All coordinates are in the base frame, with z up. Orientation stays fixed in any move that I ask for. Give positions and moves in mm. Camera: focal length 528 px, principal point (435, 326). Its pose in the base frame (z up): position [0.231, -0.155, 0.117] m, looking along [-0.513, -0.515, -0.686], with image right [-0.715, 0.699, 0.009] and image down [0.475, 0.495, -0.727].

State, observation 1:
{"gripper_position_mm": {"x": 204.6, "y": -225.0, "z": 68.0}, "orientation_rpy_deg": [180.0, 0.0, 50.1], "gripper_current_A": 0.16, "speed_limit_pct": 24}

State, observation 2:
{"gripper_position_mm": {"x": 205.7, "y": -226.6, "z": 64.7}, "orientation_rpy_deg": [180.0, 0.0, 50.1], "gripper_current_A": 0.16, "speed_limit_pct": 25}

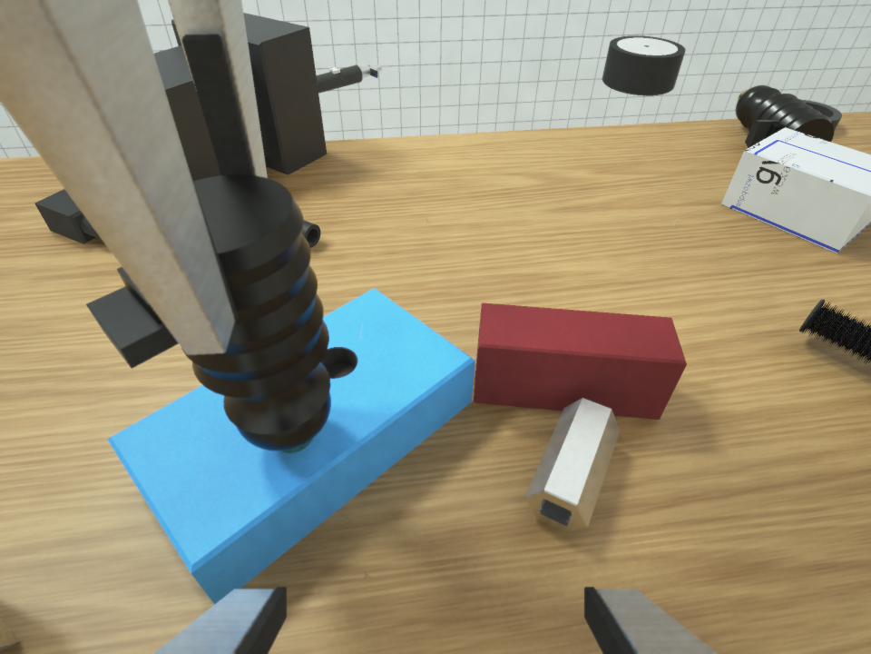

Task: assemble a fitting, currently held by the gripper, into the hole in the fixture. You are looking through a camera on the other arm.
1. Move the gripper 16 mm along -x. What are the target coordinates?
{"x": 189.7, "y": -226.6, "z": 64.7}

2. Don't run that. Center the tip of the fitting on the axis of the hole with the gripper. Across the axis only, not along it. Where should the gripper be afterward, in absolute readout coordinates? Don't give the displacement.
{"x": 185.4, "y": -238.3, "z": 64.7}
